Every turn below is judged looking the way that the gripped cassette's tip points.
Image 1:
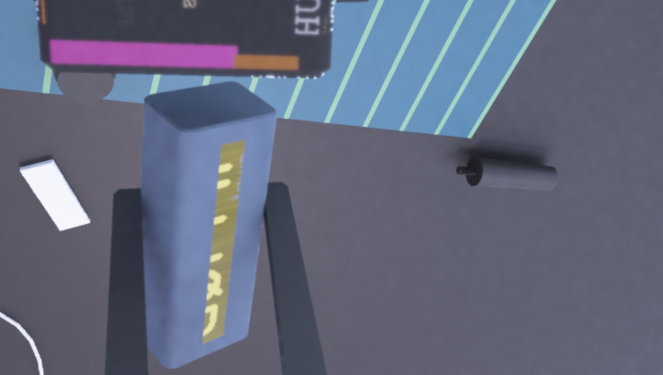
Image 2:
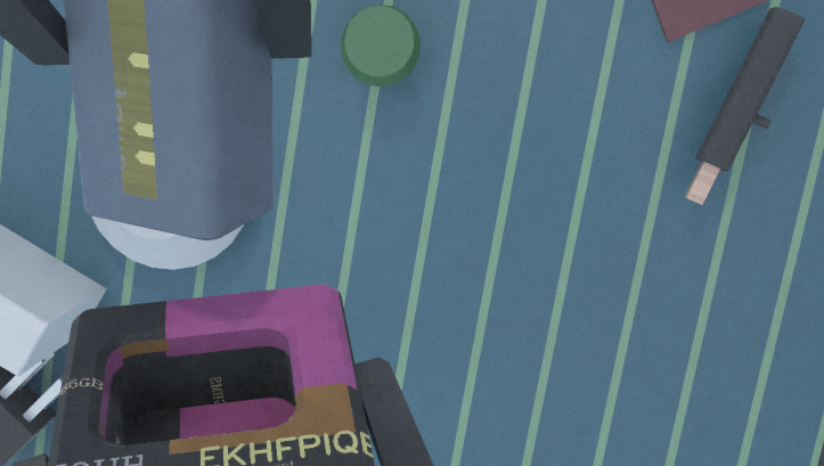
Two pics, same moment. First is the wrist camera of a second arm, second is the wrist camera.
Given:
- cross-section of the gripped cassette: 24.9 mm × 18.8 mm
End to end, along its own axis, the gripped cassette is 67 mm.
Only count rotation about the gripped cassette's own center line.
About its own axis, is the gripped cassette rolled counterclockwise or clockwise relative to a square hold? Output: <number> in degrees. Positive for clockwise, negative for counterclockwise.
26
